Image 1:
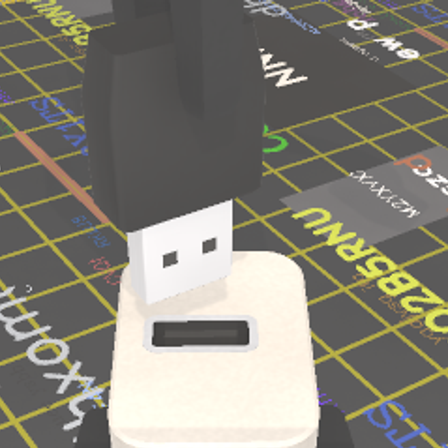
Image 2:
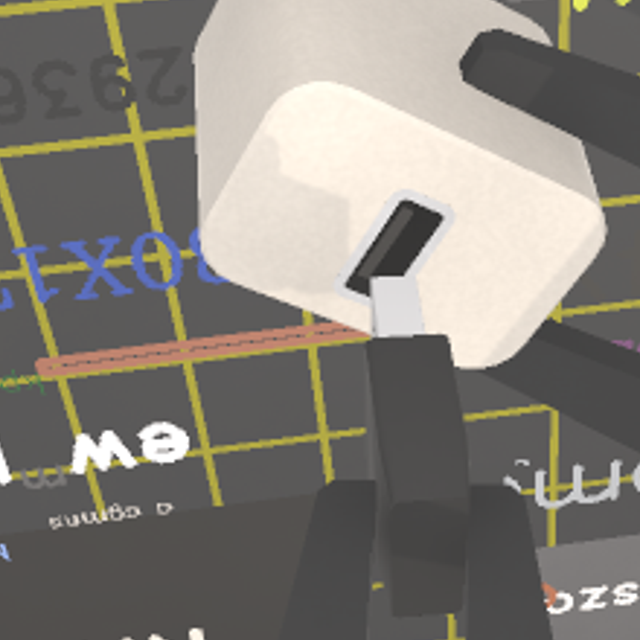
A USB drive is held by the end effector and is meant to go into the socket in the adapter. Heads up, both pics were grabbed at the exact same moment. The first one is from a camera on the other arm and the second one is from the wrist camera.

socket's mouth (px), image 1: (200, 333)
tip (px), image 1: (182, 281)
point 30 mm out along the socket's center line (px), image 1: (195, 118)
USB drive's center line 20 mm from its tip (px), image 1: (176, 132)
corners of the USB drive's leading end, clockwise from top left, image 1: (130, 287), (214, 257), (232, 276), (147, 306)
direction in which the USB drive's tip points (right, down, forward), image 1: [0.00, 0.68, 0.73]
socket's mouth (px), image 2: (393, 251)
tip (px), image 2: (392, 321)
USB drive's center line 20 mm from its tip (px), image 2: (414, 465)
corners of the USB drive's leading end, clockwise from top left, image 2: (370, 275), (415, 273), (413, 364), (370, 367)
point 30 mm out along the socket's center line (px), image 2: (427, 461)
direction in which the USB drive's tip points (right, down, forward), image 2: [-0.12, -0.77, 0.62]
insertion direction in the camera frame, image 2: [-0.12, -0.77, 0.62]
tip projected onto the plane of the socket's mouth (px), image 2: (384, 267)
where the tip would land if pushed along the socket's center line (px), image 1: (184, 334)

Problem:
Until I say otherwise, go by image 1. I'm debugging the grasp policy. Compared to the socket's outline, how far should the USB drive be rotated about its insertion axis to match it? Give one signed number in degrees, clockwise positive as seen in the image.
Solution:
30°

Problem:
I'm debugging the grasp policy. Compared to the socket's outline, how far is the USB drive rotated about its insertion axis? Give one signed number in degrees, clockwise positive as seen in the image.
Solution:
-30°

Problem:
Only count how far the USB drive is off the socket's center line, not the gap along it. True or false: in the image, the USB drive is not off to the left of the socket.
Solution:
False

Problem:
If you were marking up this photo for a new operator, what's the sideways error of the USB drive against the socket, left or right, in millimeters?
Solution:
Left, 2.2 mm
